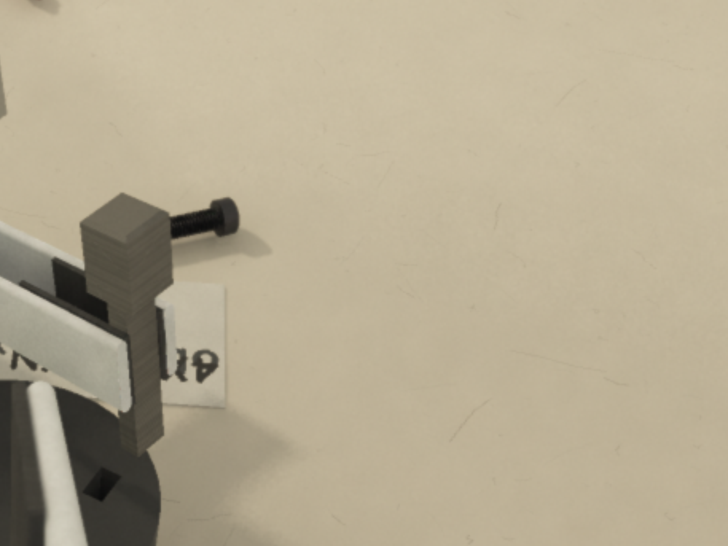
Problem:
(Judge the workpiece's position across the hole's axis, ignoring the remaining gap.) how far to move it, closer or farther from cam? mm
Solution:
closer, 5.4 mm
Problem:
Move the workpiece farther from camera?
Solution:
No
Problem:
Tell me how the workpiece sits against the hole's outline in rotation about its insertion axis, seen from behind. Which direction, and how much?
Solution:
Clockwise, 12.8 degrees
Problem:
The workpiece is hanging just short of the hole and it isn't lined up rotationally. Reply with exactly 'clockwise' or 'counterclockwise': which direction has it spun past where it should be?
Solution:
clockwise
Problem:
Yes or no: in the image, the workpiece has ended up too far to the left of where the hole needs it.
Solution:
No
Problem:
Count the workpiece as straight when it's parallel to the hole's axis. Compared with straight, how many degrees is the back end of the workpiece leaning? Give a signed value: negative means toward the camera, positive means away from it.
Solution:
+2.9°
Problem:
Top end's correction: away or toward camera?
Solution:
toward
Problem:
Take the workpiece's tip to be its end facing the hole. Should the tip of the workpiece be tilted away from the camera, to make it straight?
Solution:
Yes
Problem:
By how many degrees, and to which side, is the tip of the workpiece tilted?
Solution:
7.5° to the right
